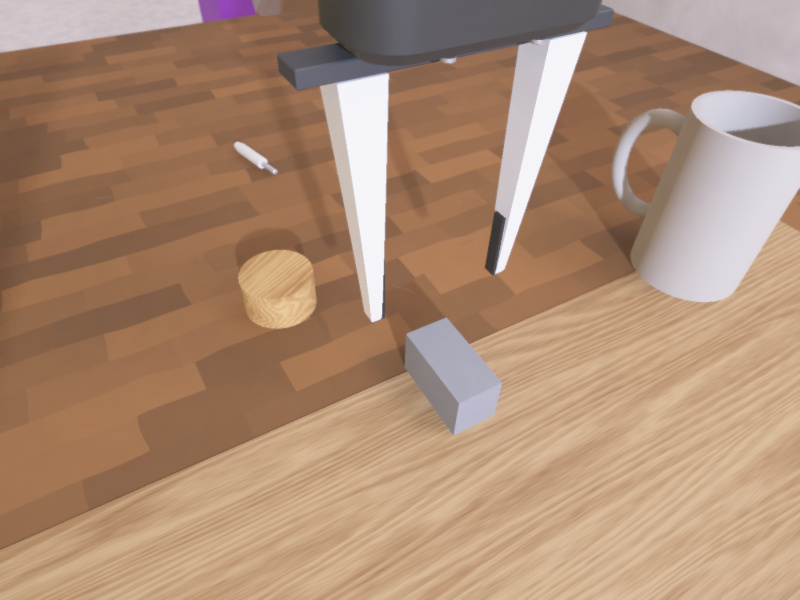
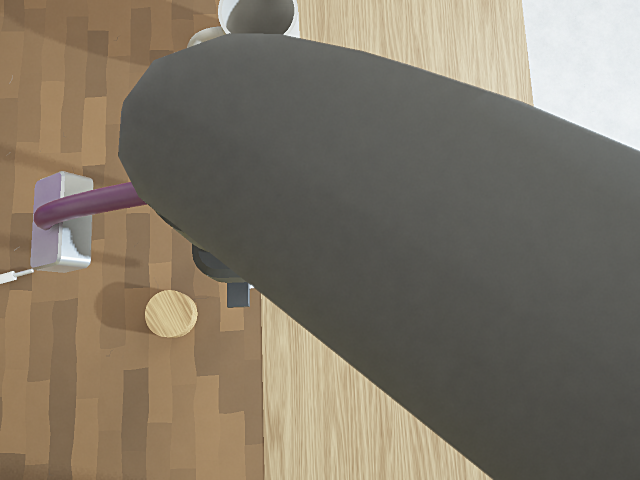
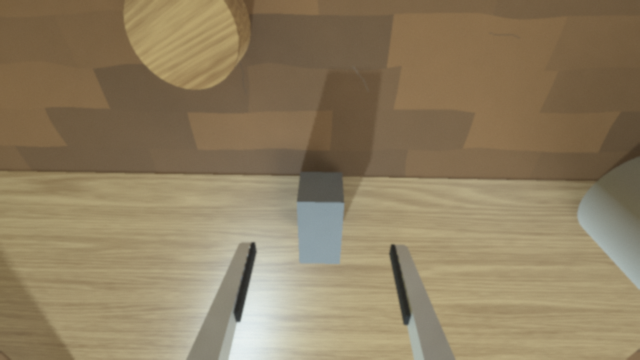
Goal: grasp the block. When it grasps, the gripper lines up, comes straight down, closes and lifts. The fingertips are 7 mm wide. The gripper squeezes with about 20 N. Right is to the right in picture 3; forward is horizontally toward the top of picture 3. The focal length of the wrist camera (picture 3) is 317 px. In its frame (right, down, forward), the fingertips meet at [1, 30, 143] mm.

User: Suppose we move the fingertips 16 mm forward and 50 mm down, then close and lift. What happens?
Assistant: The fingers miss it, and close on air.

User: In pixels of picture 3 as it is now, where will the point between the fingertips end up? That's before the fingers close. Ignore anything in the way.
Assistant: [323, 158]
